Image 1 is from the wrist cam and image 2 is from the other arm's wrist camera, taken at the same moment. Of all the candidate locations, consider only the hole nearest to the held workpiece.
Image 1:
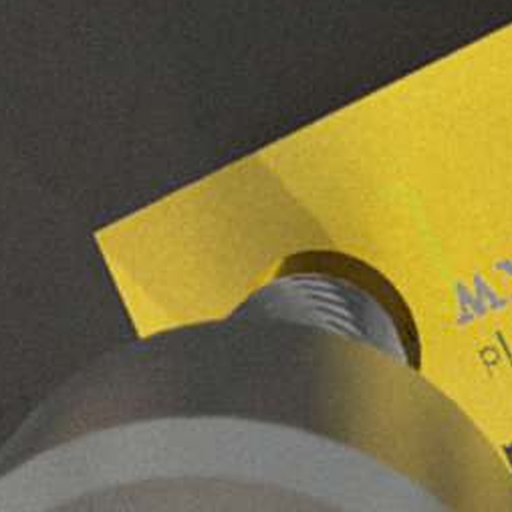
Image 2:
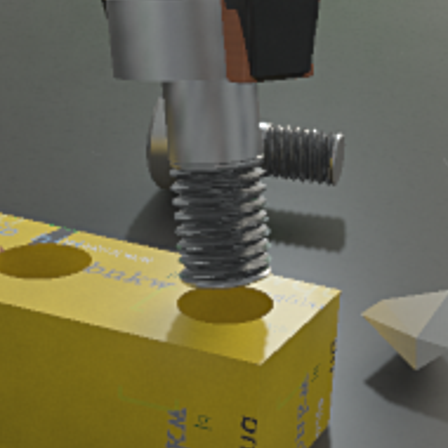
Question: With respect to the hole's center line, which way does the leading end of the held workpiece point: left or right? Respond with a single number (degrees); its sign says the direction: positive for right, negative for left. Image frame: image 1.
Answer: -12

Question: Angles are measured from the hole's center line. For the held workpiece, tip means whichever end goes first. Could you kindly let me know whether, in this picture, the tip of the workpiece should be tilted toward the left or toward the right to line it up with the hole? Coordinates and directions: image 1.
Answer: The tip should be tilted toward the right.
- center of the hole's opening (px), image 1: (325,348)
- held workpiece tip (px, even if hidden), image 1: (309,368)
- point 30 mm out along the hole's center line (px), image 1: (223,469)
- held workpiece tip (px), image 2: (226,277)
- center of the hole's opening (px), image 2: (225,303)
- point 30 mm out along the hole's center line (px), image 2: (232,176)
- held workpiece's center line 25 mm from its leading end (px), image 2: (217,166)
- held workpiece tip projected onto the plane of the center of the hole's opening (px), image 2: (225,303)
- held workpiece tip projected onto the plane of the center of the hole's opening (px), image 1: (326,348)
